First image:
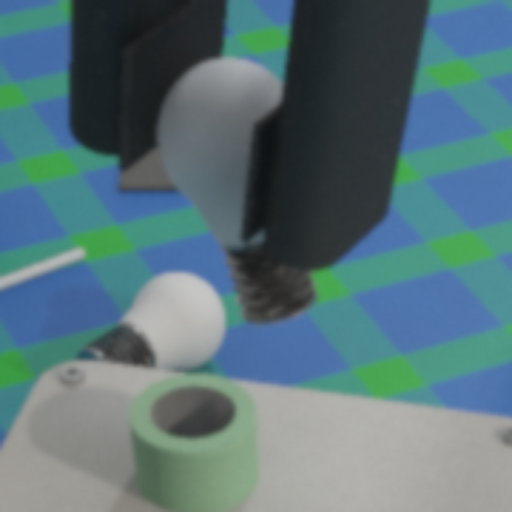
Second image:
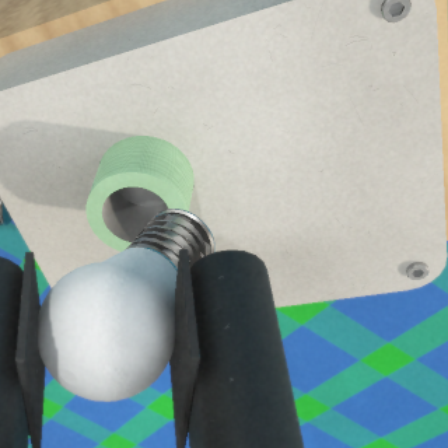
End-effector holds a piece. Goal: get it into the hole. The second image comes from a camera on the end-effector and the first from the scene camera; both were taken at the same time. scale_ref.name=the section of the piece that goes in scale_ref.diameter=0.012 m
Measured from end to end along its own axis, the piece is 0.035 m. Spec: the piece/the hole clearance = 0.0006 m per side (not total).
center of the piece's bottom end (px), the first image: (281, 308)
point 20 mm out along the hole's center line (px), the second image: (117, 287)
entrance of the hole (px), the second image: (135, 216)
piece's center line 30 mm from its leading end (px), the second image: (86, 355)
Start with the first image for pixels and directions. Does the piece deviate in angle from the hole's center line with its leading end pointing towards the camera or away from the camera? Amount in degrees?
towards, 14 degrees
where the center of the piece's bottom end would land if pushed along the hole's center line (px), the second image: (194, 179)
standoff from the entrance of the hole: 16 mm
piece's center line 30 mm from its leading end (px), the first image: (219, 98)
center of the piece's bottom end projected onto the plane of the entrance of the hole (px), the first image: (283, 403)
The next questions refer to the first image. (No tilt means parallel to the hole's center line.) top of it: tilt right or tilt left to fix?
right
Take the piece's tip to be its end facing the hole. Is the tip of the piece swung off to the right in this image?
Yes.
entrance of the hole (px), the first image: (193, 411)
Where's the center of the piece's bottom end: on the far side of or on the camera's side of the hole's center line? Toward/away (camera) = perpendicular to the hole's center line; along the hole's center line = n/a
far side
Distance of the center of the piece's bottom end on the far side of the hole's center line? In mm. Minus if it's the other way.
1
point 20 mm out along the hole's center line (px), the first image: (184, 296)
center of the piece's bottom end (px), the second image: (183, 238)
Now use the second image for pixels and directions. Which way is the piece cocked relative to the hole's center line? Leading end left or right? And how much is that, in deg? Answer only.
right, 20 degrees
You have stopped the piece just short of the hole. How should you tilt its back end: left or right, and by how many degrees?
Right, 20°
